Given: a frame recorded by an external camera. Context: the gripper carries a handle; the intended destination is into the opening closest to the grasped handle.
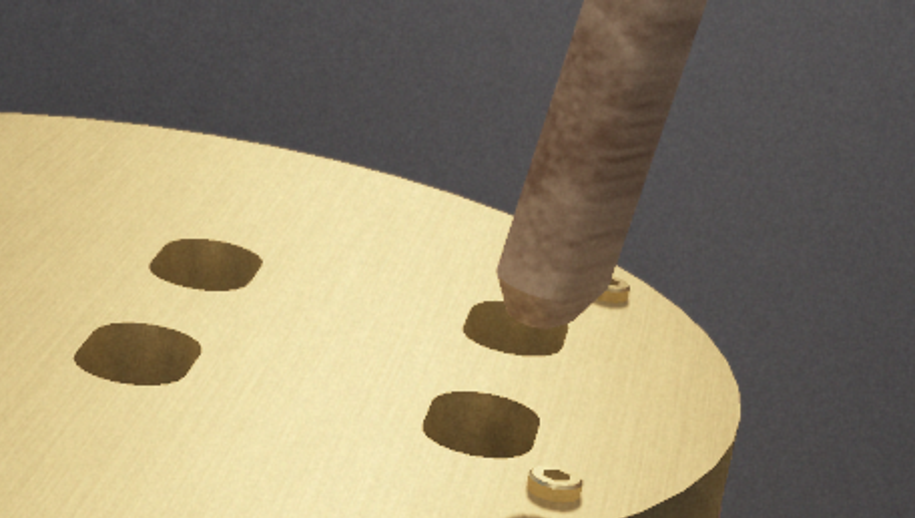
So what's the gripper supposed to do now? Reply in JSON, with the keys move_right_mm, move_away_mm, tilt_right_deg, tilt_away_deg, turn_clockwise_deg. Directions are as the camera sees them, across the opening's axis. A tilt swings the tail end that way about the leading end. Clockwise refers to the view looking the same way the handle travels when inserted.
{"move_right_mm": -3.8, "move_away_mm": 1.7, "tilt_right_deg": -7, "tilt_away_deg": 1, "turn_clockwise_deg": -26}
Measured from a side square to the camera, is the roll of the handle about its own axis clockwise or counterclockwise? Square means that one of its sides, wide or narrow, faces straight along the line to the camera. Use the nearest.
Clockwise
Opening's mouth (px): (481, 423)
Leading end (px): (540, 314)
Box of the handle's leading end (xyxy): [506, 301, 574, 328]
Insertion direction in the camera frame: [-0.18, 0.91, 0.38]
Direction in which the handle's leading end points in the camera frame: [-0.31, 0.87, 0.38]
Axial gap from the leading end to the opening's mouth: 13 mm
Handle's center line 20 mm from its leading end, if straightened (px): (578, 117)
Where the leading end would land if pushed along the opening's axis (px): (517, 436)
